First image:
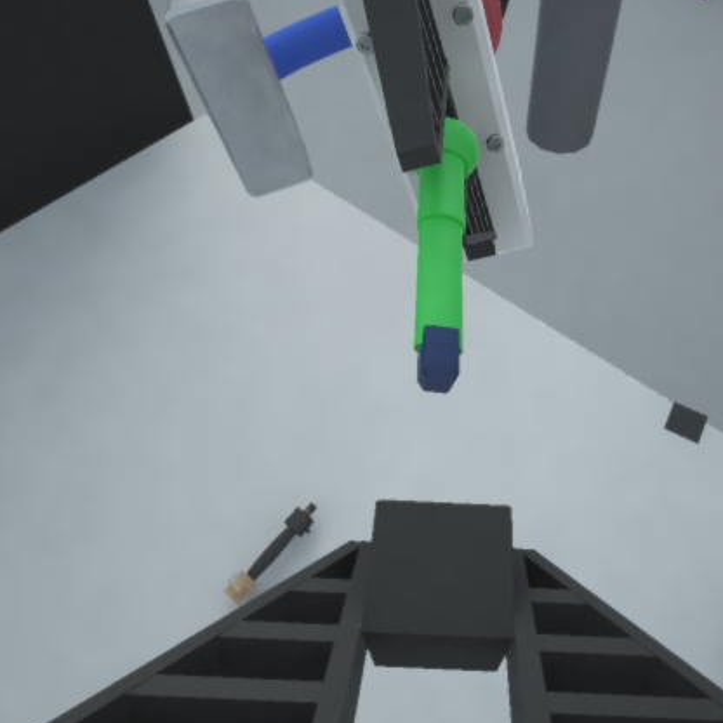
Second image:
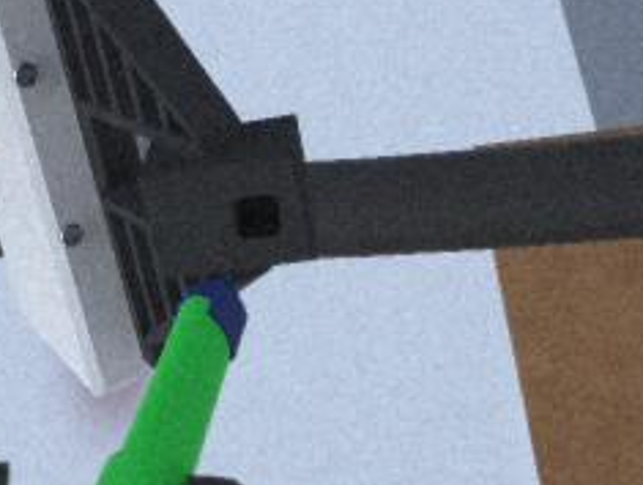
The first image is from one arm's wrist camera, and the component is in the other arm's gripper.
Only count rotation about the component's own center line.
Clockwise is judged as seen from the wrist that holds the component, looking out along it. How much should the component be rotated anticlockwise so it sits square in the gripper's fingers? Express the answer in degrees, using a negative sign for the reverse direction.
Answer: -30

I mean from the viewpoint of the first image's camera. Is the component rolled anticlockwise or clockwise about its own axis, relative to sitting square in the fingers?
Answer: Clockwise

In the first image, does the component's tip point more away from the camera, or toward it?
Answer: Toward

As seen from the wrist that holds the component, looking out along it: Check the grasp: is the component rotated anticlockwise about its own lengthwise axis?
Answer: Yes

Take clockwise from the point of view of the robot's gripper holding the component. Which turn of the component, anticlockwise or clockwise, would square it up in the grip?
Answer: Clockwise
